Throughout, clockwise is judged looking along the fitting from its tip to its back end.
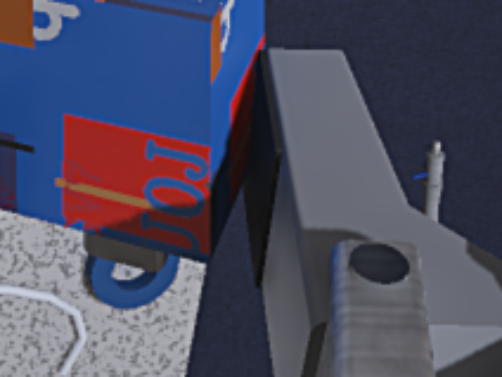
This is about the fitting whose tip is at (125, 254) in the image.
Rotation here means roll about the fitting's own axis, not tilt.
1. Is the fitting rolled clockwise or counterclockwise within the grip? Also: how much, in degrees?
18.9 degrees counterclockwise
